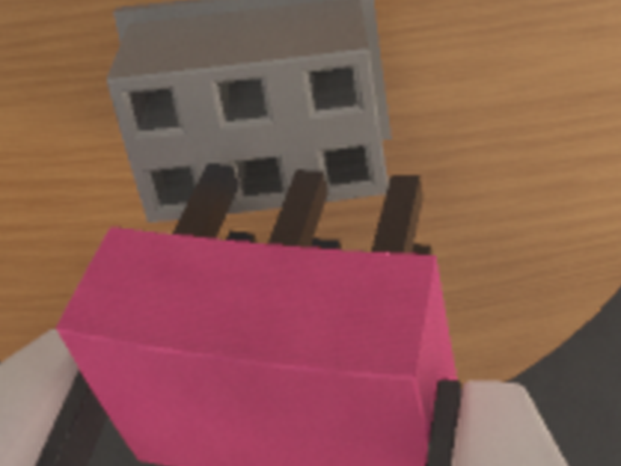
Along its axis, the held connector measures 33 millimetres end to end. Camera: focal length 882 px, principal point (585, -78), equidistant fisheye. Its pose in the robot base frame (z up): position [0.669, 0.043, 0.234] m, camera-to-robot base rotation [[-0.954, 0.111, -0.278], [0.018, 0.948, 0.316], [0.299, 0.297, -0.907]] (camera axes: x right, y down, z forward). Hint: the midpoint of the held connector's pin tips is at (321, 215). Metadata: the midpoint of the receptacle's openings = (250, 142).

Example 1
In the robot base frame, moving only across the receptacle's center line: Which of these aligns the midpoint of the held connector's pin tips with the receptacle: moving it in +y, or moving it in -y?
-y
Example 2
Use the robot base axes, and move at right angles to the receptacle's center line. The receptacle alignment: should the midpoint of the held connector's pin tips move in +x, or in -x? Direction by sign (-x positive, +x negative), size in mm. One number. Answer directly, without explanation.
-7.9
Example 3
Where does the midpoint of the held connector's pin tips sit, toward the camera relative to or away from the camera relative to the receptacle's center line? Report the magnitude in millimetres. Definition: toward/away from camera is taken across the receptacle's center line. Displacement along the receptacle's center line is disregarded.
Away, 5.7 mm
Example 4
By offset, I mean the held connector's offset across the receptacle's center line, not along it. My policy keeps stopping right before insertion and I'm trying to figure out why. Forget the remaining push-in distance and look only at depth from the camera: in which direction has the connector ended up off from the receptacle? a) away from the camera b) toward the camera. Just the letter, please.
a
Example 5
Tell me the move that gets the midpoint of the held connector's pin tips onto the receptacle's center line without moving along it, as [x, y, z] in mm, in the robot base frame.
[7.9, -7.2, 0.0]
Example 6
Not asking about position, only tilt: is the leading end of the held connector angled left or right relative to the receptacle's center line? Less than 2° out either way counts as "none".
Right
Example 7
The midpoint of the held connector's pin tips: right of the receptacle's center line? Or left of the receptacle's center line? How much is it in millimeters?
Right, 9.0 mm
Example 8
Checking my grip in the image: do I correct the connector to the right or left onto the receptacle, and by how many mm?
Left, 9.0 mm
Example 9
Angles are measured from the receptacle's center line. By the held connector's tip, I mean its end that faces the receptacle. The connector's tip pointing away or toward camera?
toward
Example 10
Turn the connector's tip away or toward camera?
away
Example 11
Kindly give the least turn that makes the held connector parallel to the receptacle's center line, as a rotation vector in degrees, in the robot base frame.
[7, -17, 0]
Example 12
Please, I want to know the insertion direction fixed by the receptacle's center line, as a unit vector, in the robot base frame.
[0.00, 0.00, -1.00]
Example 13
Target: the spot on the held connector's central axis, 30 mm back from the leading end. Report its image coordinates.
(259, 409)
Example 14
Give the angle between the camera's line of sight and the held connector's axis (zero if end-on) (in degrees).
47.5°
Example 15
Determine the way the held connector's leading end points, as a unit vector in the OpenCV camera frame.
[0.00, -0.43, 0.90]
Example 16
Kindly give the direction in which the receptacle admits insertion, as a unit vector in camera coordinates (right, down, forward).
[-0.30, -0.30, 0.91]
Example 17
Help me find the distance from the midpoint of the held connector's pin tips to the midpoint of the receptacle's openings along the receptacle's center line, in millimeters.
8.3 mm
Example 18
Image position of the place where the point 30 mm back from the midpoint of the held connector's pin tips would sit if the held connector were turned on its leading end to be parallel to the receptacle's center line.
(338, 387)
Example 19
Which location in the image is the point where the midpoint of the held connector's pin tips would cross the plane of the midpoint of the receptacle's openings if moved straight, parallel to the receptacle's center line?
(318, 180)
